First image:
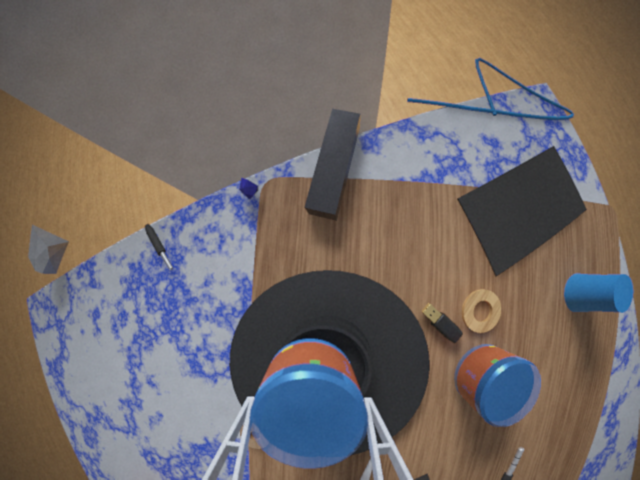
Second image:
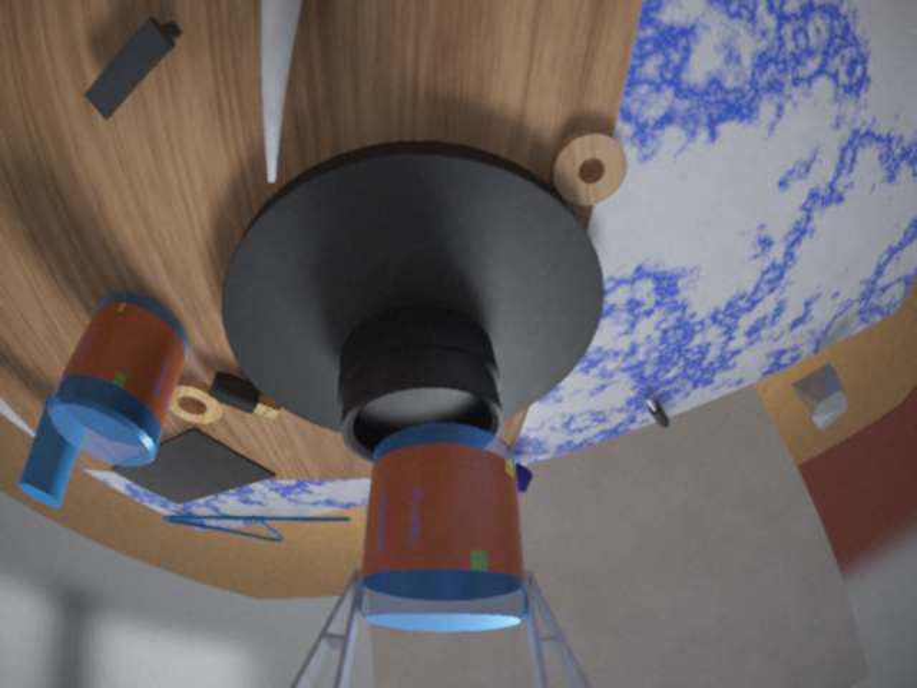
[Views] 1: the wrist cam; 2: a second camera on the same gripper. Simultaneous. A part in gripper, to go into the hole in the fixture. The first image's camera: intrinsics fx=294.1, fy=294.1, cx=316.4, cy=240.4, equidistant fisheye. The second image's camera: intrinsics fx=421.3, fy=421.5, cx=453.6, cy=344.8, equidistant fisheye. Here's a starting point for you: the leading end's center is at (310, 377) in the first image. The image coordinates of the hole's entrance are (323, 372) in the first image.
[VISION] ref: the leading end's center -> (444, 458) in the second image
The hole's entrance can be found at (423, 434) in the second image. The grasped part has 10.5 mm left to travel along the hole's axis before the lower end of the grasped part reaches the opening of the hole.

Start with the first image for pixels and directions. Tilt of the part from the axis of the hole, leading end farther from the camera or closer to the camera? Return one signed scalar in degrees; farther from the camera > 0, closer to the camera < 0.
0
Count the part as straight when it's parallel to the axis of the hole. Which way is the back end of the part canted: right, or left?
It's canted right.
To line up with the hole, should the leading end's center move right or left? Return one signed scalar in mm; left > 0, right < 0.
-5.8
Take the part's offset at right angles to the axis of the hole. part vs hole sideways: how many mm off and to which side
5.8 mm, left
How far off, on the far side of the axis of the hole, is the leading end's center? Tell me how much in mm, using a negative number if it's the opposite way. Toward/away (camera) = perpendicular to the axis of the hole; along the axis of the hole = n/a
2.1
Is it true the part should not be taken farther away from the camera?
Yes
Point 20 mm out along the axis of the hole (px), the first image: (319, 383)
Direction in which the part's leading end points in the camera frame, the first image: [-0.01, 0.09, 1.00]
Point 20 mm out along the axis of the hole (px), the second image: (428, 486)
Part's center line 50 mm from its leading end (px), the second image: (442, 606)
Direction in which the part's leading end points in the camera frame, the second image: [0.00, -0.71, 0.70]
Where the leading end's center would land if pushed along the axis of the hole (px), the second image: (440, 432)
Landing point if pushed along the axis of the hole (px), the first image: (312, 372)
